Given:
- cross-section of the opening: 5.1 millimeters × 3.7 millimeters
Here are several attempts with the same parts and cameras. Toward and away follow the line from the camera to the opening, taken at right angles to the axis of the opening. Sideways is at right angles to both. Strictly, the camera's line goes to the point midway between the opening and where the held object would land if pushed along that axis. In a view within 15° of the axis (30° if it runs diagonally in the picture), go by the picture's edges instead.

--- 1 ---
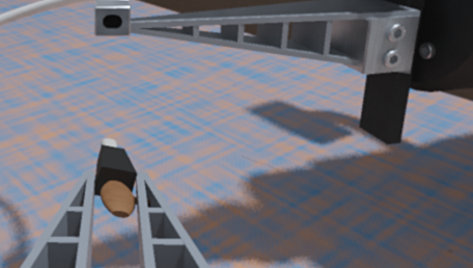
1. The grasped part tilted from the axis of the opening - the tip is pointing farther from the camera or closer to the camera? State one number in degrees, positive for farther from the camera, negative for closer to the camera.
0

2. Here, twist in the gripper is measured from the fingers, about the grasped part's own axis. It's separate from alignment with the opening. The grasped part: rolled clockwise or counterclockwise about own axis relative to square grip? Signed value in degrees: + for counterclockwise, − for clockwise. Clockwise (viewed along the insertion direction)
-13

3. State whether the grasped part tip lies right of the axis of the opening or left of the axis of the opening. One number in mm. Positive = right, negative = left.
-0.2

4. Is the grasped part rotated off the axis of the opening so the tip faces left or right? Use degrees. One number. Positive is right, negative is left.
-5

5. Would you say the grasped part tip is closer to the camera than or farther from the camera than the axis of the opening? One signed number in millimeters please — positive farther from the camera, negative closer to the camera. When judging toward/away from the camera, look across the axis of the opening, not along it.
34.4
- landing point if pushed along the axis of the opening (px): [108, 142]

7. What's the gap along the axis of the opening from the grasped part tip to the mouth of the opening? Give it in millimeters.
Can't tell exactly from nearly end-on: about 0 to 3 mm. A look from the side would settle it.

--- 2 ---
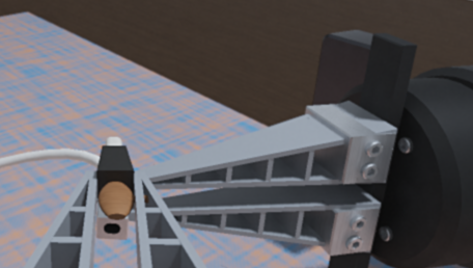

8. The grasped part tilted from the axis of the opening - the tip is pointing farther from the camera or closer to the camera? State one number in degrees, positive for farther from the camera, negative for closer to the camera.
-2

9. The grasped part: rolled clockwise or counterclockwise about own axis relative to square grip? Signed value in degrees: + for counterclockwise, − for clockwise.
0

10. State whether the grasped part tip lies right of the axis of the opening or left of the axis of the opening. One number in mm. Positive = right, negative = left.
0.7

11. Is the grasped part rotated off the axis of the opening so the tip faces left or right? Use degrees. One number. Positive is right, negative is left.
-1

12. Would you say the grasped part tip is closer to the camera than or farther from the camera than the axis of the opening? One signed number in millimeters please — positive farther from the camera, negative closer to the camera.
-29.5
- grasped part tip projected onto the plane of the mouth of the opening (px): [113, 137]
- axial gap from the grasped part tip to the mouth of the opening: 2.5 mm

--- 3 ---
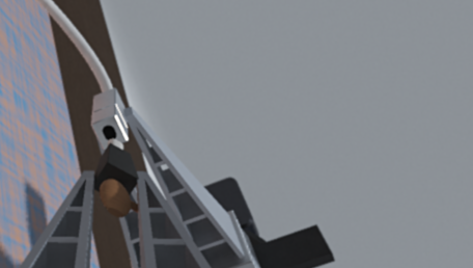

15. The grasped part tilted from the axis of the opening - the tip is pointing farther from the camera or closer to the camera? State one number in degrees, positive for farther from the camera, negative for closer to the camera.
0

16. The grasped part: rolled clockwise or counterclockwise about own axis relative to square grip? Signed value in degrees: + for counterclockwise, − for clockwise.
-30

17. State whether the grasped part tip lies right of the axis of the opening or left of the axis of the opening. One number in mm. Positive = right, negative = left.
1.6

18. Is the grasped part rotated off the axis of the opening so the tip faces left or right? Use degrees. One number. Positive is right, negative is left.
0

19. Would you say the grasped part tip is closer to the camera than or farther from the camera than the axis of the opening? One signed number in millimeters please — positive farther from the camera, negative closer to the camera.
-0.7
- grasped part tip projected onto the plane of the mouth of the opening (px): [114, 130]
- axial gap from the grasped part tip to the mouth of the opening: 9.5 mm

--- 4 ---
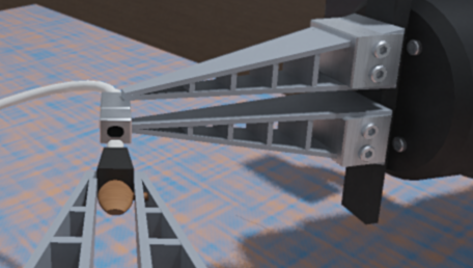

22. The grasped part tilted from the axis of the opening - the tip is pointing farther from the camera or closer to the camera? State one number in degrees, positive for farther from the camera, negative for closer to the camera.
0

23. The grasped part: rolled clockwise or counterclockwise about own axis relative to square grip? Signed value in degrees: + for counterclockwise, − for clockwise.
0

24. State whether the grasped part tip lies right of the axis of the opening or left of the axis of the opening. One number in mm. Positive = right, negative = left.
0.0

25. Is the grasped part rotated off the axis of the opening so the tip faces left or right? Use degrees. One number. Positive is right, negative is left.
0

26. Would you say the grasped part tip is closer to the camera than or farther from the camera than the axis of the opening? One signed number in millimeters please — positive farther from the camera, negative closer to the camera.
0.0
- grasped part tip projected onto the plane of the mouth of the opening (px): [115, 131]
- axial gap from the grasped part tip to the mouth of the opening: 9.0 mm

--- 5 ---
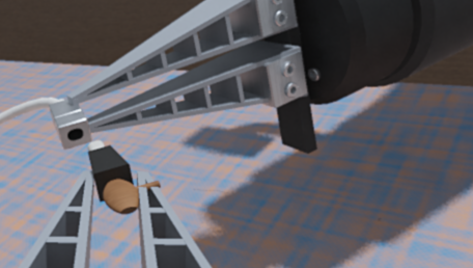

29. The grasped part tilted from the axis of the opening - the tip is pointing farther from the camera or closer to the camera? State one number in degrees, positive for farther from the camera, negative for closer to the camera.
-3

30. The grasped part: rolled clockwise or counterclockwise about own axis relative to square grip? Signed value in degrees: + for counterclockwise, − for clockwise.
11

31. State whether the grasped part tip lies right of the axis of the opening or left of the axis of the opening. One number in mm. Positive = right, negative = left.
3.6

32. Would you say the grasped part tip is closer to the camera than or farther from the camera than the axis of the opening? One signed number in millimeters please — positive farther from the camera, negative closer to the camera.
-1.1
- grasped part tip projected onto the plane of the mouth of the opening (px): [84, 126]
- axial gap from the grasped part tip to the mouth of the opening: 16.9 mm

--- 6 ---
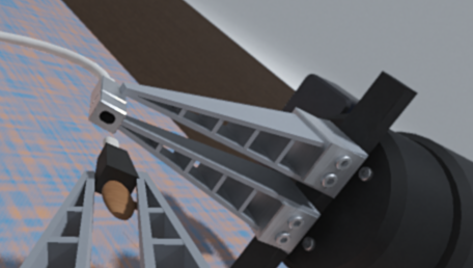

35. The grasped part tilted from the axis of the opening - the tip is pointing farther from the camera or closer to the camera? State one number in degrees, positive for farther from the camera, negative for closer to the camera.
-3

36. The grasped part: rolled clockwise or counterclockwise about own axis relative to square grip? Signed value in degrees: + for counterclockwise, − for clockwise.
-26

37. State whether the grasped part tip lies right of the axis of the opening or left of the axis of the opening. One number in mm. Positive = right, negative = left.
1.2

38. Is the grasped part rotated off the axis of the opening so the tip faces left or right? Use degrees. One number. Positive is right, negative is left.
-4

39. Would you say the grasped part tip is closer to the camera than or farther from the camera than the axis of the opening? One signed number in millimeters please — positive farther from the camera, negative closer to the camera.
0.8
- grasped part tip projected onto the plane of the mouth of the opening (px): [111, 120]
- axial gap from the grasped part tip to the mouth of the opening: 15.5 mm
